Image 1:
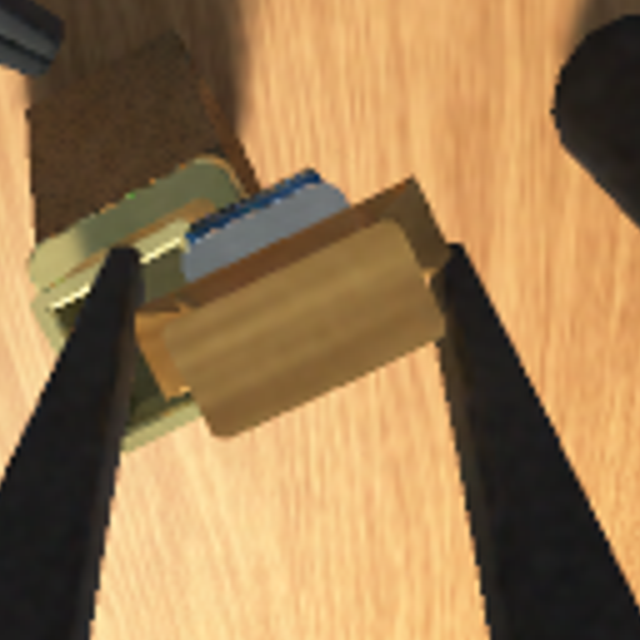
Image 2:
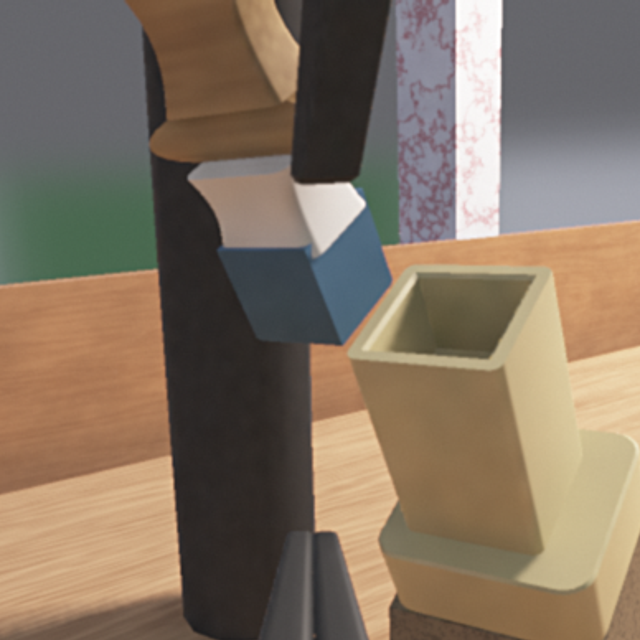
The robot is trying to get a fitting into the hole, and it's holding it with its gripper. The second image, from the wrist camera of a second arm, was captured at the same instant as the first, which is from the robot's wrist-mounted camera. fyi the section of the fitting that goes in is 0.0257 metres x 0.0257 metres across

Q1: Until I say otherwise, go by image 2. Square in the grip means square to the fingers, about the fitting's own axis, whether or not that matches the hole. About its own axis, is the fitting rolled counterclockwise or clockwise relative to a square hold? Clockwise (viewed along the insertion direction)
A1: counterclockwise
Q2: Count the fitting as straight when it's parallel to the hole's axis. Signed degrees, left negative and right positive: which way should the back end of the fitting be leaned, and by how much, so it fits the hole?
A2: +2°
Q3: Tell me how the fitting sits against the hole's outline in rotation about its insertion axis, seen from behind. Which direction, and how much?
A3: Clockwise, 3 degrees
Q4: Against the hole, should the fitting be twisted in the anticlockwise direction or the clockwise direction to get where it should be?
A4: anticlockwise
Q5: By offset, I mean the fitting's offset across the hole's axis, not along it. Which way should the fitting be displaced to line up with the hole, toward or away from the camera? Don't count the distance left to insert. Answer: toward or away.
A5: toward
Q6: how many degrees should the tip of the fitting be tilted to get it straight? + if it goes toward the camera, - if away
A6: -2°
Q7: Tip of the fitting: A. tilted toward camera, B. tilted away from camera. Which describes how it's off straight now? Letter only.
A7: A
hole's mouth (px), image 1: (151,340)
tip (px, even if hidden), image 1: (278,252)
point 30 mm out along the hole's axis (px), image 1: (131,374)
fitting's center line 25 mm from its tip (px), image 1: (283,268)
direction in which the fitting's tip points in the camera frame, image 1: [-0.02, 0.04, 1.00]
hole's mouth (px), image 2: (449,312)
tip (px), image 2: (326,313)
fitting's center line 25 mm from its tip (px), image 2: (291,225)
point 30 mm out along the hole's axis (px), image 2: (420,197)
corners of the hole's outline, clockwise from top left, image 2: (416,274), (531,276), (487,356), (367,347)
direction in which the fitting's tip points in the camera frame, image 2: [0.34, 0.76, 0.56]
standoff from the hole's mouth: 0.8 mm
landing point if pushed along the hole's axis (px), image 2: (327,315)
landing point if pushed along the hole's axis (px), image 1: (278,252)
